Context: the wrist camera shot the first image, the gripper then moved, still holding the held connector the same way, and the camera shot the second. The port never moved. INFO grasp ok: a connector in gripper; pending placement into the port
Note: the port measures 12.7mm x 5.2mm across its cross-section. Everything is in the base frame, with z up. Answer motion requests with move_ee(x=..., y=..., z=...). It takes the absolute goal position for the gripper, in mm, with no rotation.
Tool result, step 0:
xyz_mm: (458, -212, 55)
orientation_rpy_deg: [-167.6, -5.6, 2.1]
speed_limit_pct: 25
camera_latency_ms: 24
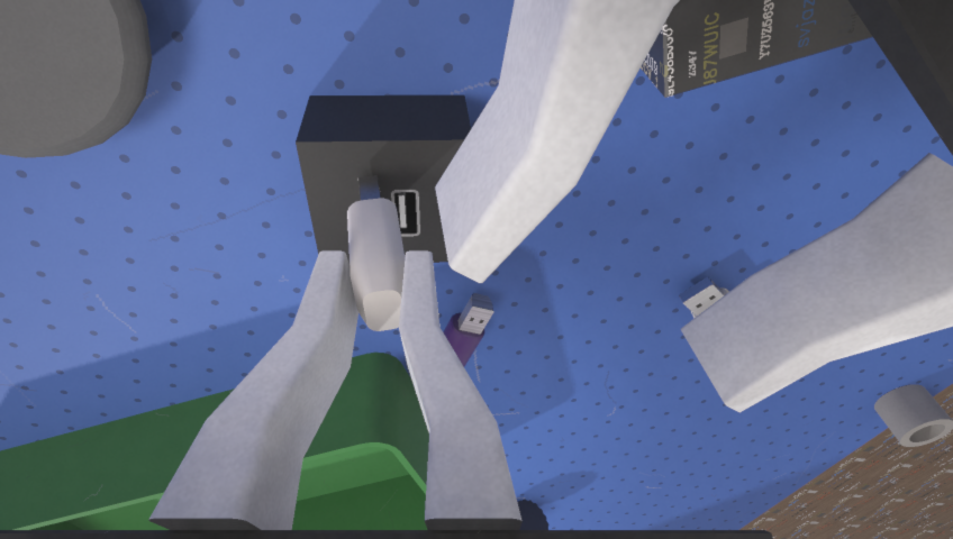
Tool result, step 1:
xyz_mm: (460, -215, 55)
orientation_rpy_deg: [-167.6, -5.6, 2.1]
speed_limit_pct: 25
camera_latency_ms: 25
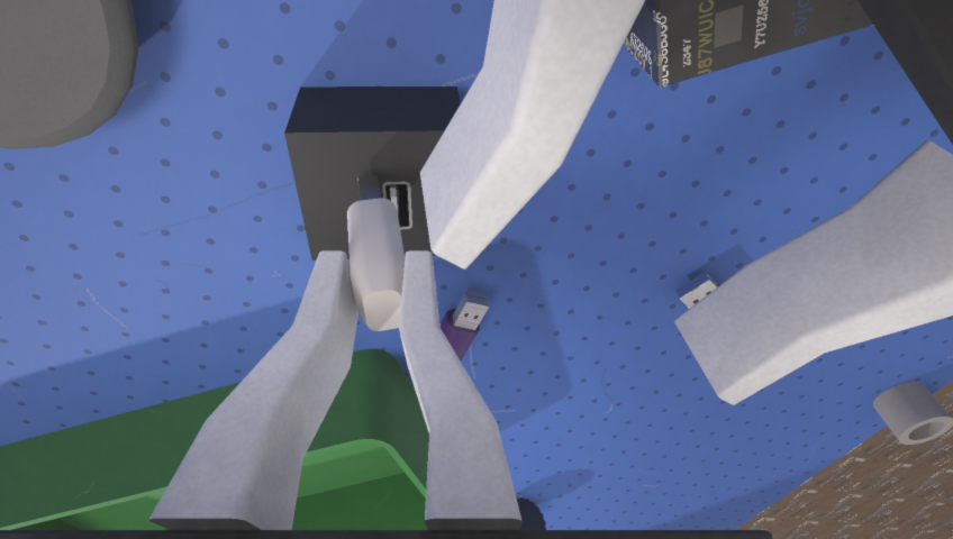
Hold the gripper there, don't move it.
move_ee(x=460, y=-215, z=55)
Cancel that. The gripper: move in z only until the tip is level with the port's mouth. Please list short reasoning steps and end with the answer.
Now at (460, -215, 55)
Move by (0, 0, -2)
x: 460 + 0 = 460
y: -215 + 0 = -215
z: 55 - 2 = 53
=> move_ee(x=460, y=-215, z=53)
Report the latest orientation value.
[-167.6, -5.6, 2.1]
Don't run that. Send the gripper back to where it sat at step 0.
move_ee(x=458, y=-212, z=55)
